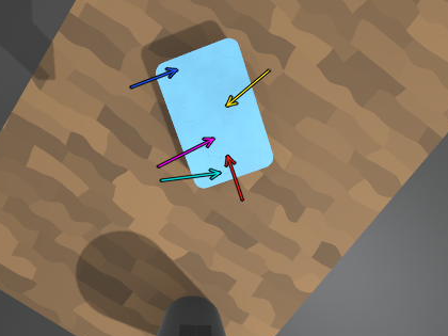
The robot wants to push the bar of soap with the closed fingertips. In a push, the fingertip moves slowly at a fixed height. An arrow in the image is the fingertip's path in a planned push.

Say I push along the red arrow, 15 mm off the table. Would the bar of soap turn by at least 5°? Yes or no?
No
